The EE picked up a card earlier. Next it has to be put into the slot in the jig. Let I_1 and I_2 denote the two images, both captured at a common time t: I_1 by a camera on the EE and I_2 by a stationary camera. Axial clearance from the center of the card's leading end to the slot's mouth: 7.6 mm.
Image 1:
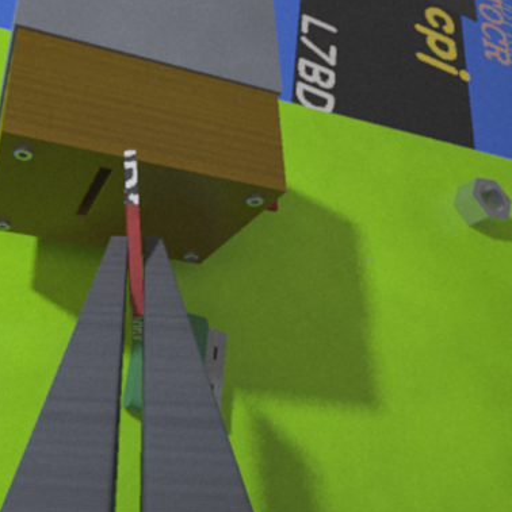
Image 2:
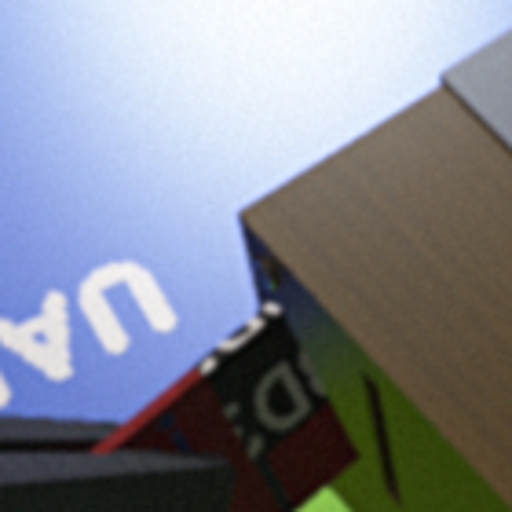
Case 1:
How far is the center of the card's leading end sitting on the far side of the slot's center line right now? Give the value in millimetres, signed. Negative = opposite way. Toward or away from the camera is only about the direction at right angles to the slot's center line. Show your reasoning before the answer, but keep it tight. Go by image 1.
Image 1: leading end at (129, 178), slot at (93, 194)
Image 2: leading end at (316, 380), slot at (381, 439)
Let g be the gap along the axis, d the offset away from image 1's camera, and s the offset to the right in image 1
s ≈ 8.1 mm
In image 1 it looks -3.9 mm out along the axis: 0.87 g + 0.5 d - 0.02 s = -3.9
In image 2 it looks -9.4 mm across the axis (down is positive): 0.72 d + 0.69 s = -9.4
Solving: g = 7.7 mm, d = -20.8 mm
So: -20.8

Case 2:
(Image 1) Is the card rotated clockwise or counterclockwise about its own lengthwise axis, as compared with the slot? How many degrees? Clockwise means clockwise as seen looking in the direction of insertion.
Counterclockwise, 18°

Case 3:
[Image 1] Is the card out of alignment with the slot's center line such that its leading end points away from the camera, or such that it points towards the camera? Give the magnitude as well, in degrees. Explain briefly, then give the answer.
If it were straight, the card would be seen about 58° from end-on
It's seen about 64° from end-on
Its back end leans 64 - 58 = 6° away from the camera, so its leading end points towards the camera
So: Towards, 6°

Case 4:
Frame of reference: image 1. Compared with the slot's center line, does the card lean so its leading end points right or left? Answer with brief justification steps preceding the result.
Leading end at (129, 178)
30 mm back along its center line: (136, 319)
If it were straight, that would be at (124, 315)
The difference has a component of 13.3 px right
At about 5.27 px/mm, that's 13.3 / 5.27 = 2.5 mm
Its back end leans asin(2.5 / 30) = 5° that way, so its leading end points left
So: Left
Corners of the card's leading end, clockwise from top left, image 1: (124, 150), (135, 150), (134, 201), (124, 202)
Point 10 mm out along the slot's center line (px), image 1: (90, 230)
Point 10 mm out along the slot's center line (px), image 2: (310, 486)
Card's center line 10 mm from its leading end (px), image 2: (248, 438)
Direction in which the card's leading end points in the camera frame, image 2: [0.69, -0.62, 0.37]
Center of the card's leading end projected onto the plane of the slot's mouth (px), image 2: (372, 344)
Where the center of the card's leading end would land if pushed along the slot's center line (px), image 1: (130, 148)
